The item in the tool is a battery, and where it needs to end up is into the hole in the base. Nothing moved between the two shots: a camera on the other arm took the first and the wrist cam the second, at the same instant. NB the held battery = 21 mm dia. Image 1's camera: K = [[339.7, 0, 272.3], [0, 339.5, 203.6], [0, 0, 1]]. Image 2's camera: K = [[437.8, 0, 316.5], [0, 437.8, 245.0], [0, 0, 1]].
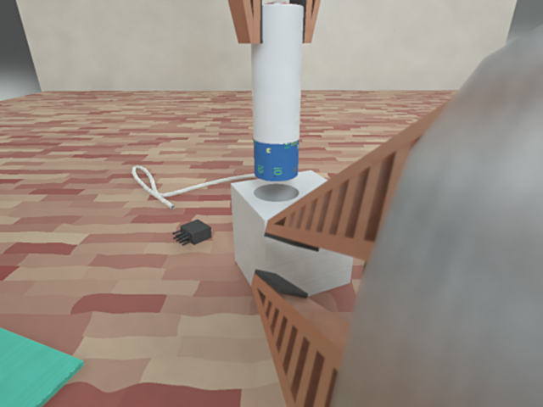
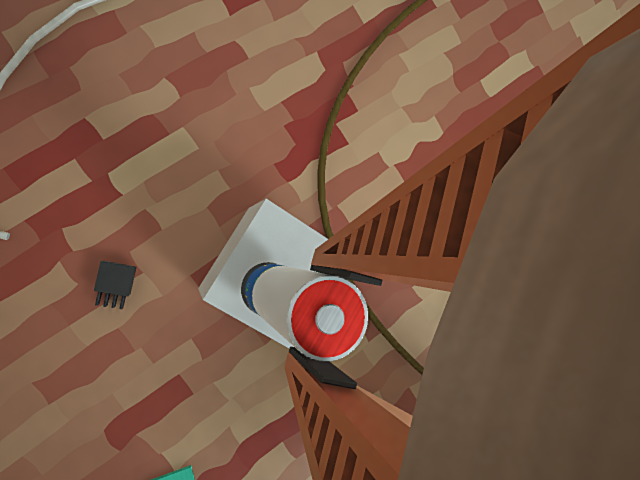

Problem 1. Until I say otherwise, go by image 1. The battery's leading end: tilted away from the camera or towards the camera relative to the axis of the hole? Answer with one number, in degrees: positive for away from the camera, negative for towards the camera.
0
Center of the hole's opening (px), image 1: x=276, y=192
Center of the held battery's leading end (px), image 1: x=276, y=174
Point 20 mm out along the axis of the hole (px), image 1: x=276, y=152
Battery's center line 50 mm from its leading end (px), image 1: x=276, y=61
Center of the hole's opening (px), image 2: x=267, y=289
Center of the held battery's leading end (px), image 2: x=271, y=290
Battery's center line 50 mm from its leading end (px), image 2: x=306, y=307
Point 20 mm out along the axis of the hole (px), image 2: x=278, y=294
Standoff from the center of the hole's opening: 9.3 mm
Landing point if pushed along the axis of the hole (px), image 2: x=267, y=288
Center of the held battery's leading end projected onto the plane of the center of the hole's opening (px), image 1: x=276, y=191
